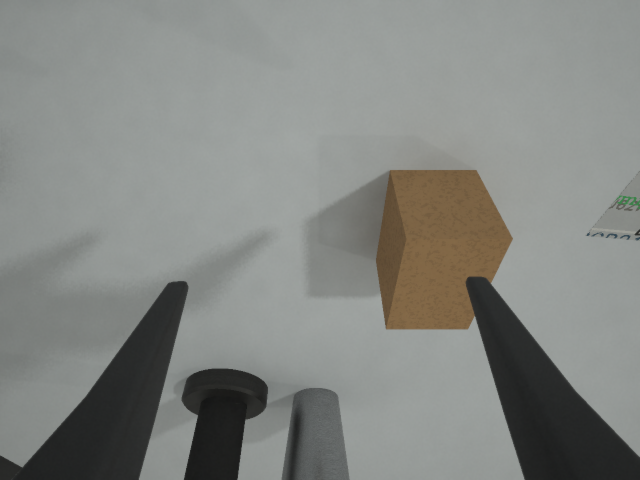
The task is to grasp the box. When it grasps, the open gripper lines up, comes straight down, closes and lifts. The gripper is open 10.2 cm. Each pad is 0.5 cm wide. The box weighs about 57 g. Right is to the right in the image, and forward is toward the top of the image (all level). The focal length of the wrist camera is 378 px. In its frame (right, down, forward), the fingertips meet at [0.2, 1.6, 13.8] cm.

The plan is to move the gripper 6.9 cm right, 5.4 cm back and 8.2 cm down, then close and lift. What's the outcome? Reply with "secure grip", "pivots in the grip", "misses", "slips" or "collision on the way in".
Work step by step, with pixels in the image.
Open fingertips: [352, 236] and [517, 233]
Their height above the table: 1.6 cm
Way in: clear.
The fingers overlap it by 4.2 cm from their tips.
Width at the pads: 5.0 cm
Once gripped, the pads press on it head-on.
Weight: about 57 g
Center of mass: [430, 252], 0.3 cm horizontally from the middle of where it's gripped
The pads can hold that.
Answer: secure grip

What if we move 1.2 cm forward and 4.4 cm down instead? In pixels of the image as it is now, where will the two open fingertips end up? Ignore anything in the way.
[206, 187] and [445, 182]

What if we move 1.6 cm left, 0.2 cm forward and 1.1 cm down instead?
[152, 260] and [418, 255]
